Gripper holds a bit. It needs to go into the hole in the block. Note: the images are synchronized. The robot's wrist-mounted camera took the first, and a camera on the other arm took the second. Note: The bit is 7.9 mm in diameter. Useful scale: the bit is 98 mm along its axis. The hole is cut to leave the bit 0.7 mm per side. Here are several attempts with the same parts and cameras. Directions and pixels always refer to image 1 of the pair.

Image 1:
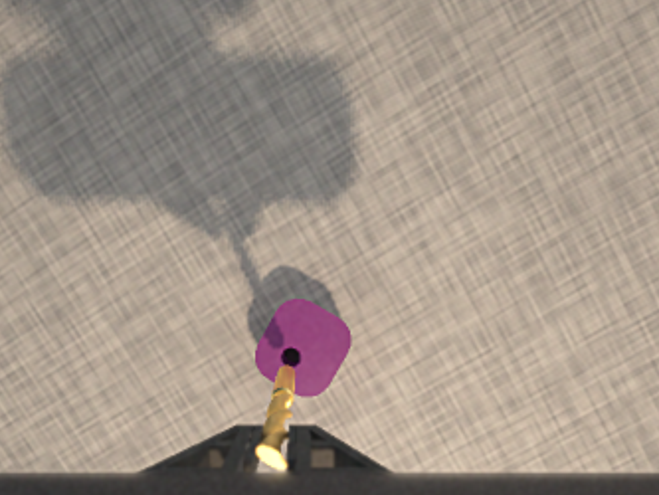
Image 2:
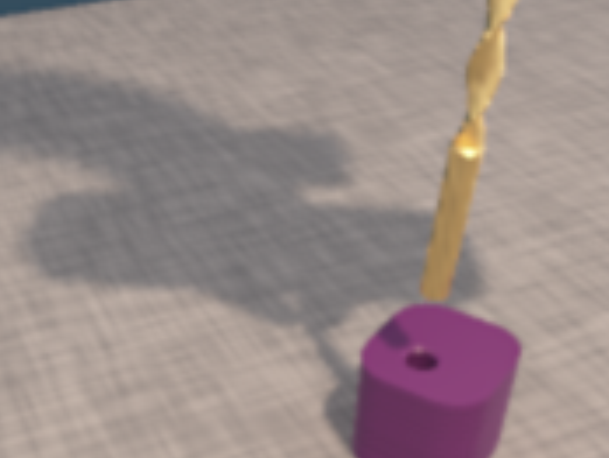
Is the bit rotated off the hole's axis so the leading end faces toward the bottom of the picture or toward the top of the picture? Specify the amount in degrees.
4 degrees up
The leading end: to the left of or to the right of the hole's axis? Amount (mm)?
0.1 mm left
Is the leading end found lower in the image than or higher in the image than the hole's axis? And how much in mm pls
5.0 mm lower
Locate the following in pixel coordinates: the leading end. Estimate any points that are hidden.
[286, 374]
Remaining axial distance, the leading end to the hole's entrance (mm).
25.7 mm

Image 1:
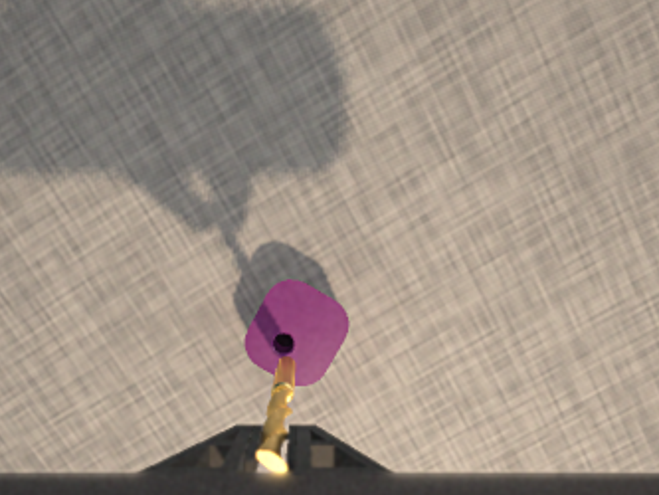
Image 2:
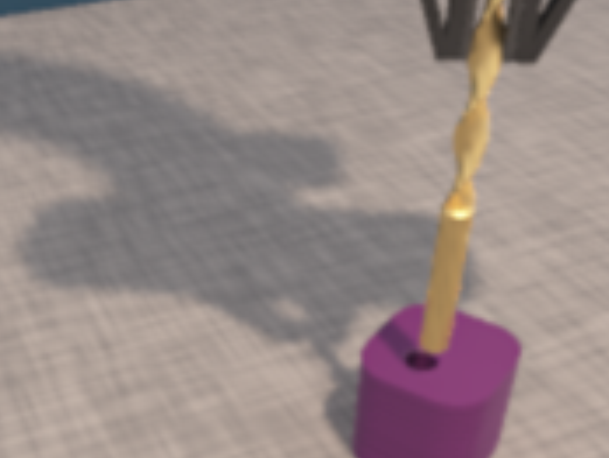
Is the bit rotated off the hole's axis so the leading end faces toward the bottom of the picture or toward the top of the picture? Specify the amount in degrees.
3 degrees up
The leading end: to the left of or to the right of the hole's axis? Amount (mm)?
1.8 mm right
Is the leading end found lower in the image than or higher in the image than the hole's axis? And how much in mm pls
7.7 mm lower
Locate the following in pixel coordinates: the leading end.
[286, 364]
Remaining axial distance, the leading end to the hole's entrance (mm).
10.6 mm

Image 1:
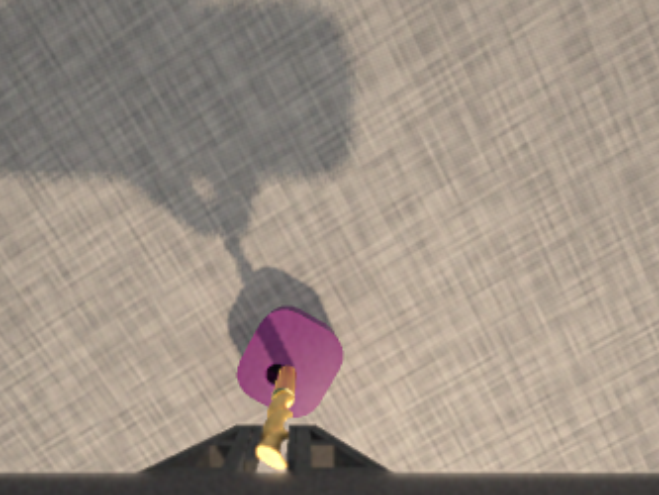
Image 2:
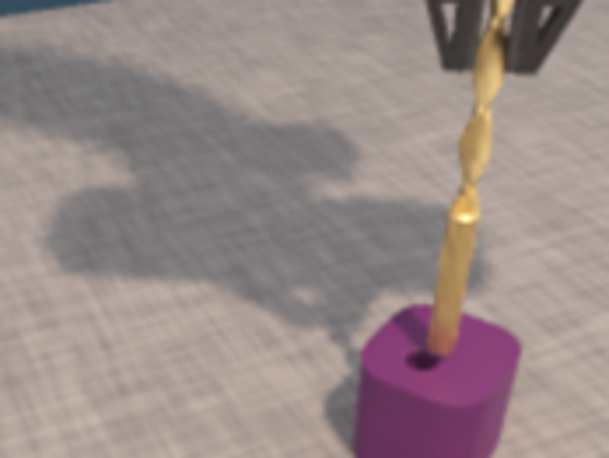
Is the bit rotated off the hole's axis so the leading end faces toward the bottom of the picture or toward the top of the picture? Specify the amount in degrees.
0 degrees
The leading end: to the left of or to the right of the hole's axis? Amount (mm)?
5.1 mm right
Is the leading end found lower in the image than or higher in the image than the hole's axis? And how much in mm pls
0.9 mm higher
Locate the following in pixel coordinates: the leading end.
[287, 374]
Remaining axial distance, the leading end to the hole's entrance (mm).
3.3 mm
